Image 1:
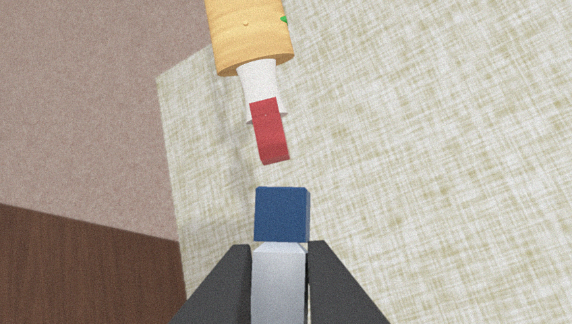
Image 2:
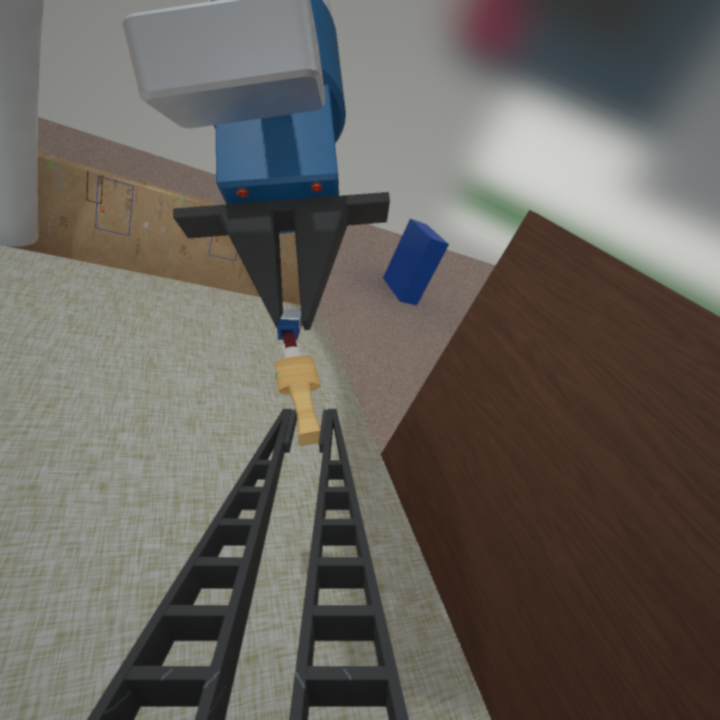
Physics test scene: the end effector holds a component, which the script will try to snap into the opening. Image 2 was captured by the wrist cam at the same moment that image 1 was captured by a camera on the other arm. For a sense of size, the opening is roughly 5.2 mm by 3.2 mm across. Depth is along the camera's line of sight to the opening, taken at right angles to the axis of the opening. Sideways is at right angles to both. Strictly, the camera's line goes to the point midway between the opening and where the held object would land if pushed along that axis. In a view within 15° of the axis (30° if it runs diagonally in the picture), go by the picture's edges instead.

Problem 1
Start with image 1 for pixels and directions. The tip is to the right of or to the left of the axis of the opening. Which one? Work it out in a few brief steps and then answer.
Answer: Tip at [275, 160], opening at [284, 188]
Gap along the axis ≈ 4.7 mm
Pushed straight in, it lands at [274, 187]
Its miss has a component of 9.3 px to the left
Scale that way ≈ 5.93 px/mm
Offset = 9.3 / 5.93 = 1.6 mm
Final answer: left

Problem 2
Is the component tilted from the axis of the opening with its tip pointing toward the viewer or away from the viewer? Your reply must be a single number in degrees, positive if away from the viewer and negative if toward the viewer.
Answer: -12

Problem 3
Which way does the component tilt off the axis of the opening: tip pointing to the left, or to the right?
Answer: right

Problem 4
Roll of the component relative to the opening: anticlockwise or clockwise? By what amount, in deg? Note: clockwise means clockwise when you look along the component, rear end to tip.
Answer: anticlockwise, 1 degree

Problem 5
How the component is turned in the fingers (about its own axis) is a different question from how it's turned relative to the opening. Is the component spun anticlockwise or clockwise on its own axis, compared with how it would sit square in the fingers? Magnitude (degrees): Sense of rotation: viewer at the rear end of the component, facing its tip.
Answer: clockwise, 1 degree

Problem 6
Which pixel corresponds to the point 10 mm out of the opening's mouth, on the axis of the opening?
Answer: [285, 130]

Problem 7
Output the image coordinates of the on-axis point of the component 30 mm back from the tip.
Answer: [245, 16]

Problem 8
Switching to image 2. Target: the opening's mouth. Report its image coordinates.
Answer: [286, 333]

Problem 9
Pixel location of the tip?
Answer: [288, 335]

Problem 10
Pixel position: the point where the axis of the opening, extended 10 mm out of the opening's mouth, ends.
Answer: [282, 342]

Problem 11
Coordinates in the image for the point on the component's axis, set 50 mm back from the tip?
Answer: [306, 416]

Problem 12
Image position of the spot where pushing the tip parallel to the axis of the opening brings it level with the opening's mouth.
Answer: [290, 331]

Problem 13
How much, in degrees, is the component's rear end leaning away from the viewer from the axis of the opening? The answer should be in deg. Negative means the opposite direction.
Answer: 3

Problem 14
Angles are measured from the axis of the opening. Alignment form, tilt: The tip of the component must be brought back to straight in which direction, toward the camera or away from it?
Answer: The tip must be brought back 3° away from the camera.
